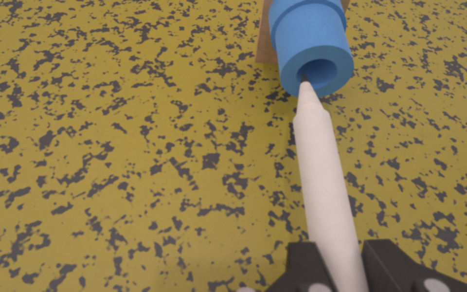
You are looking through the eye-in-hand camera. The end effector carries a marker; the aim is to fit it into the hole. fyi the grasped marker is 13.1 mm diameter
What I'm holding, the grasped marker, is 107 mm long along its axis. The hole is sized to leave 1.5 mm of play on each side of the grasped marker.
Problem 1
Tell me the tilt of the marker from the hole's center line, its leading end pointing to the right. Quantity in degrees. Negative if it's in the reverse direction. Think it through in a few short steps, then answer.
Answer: Leading end at x=303, y=74
50 mm back along its center line: x=323, y=190
If it were straight, that would be at x=323, y=190
The difference has a component of 0.0 px to the left
At about 3.31 px/mm, that's 0.0 / 3.31 = 0.0 mm
Its tail end leans asin(0.0 / 50) = 0° that way
=> 0
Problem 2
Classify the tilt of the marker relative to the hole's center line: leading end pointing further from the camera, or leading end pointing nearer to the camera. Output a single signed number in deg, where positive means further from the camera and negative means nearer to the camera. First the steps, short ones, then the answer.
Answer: Leading end at x=303, y=74
50 mm back along its center line: x=323, y=190
If it were straight, that would be at x=323, y=190
The difference has a component of 0.0 px further from the camera
At about 1.32 px/mm, that's 0.0 / 1.32 = 0.0 mm
Its tail end leans asin(0.0 / 50) = 0° that way
=> 0
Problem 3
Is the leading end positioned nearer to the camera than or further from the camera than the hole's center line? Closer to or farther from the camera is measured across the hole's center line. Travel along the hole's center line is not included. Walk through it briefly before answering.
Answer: Leading end at x=303, y=74, hole at x=316, y=74
Gap along the axis ≈ 0.6 mm
Pushed straight in, it lands at x=303, y=73
Its miss has a component of 3.9 px nearer to the camera
Scale that way ≈ 1.78 px/mm
Offset = 3.9 / 1.78 = 2.2 mm
=> Nearer
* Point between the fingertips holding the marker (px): x=335, y=266
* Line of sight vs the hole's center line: 46°
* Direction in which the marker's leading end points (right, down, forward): [-0.01, -0.85, 0.53]
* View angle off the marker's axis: 46°
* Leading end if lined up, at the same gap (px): x=316, y=75
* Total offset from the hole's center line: 5.4 mm
